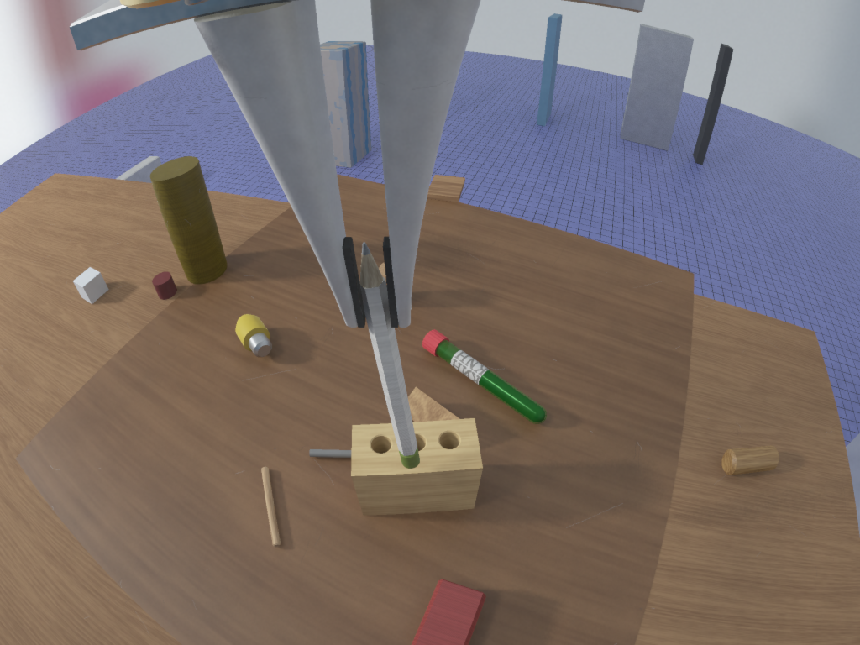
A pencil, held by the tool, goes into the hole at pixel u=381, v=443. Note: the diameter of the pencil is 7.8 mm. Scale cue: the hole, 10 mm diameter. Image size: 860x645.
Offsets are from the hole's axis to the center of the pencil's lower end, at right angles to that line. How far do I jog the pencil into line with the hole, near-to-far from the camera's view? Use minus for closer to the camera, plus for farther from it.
+23.2 mm
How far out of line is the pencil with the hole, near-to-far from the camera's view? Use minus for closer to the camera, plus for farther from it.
-23.2 mm
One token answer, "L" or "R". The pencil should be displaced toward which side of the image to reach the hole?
L
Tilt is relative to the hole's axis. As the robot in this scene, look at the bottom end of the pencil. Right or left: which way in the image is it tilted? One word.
right
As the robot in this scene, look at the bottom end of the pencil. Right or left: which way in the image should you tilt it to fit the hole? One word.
left
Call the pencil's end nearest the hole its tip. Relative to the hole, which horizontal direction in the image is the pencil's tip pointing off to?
Right
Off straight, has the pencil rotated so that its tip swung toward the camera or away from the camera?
Toward the camera
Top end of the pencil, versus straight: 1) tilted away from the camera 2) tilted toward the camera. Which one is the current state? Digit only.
1
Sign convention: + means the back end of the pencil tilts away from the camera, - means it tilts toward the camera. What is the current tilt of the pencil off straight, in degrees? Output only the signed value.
+4
